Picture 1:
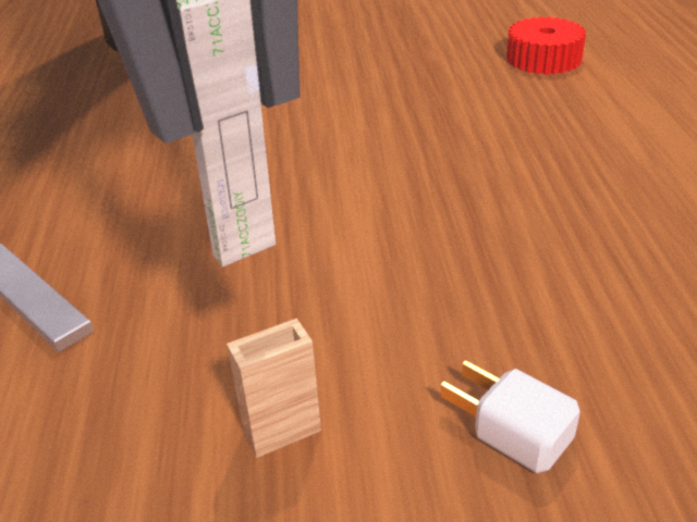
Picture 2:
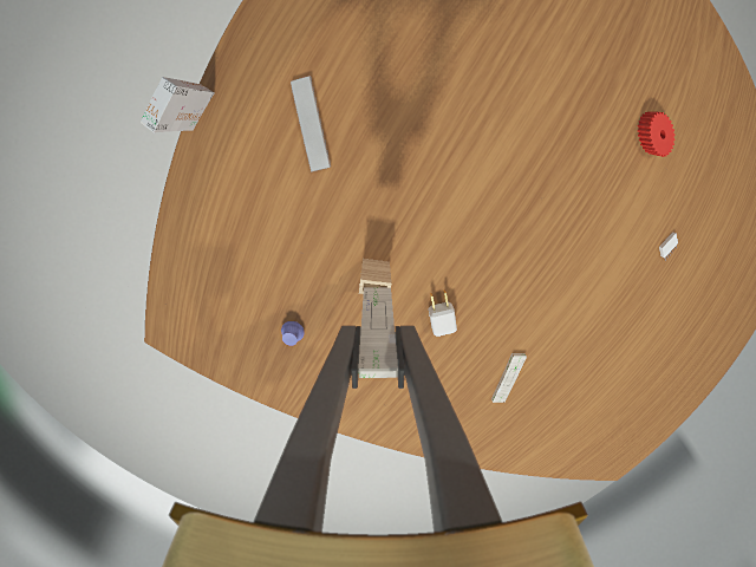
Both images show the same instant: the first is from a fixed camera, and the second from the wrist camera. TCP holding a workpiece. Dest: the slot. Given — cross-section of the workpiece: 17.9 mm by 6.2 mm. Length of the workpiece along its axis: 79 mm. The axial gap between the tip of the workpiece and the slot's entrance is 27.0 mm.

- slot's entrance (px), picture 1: (269, 342)
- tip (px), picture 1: (245, 252)
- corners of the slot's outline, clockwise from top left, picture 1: (237, 346), (292, 325), (301, 339), (245, 360)
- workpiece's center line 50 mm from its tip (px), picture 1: (224, 102)
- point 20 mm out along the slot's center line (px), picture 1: (262, 294)
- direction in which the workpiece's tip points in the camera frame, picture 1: [0.03, 0.78, 0.63]
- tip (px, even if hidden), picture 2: (377, 290)
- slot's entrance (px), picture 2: (375, 288)
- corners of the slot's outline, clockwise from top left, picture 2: (363, 282), (387, 285), (386, 293), (362, 290)
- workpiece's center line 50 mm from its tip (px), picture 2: (377, 336)
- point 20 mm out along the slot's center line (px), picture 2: (374, 301)
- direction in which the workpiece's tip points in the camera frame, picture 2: [-0.01, -0.47, 0.88]
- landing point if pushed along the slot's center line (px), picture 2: (377, 274)
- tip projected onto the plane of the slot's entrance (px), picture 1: (255, 318)
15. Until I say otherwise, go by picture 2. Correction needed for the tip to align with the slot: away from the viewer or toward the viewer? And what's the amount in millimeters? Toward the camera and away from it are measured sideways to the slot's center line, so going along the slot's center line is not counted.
away, 12.2 mm
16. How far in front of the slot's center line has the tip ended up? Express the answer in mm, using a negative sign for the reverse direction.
+12.2
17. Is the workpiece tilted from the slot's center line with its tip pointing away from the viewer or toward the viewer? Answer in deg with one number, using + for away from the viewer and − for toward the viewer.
-1
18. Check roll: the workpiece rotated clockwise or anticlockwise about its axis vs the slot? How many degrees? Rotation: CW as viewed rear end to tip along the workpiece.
anticlockwise, 8°
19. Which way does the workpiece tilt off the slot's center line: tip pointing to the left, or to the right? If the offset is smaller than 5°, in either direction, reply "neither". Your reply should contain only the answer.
neither
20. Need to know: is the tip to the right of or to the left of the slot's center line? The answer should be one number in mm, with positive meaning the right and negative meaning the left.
+1.7
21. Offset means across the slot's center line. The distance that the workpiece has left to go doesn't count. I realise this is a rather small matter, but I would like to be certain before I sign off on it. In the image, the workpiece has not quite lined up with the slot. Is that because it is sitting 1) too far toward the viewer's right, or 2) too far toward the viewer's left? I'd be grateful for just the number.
1
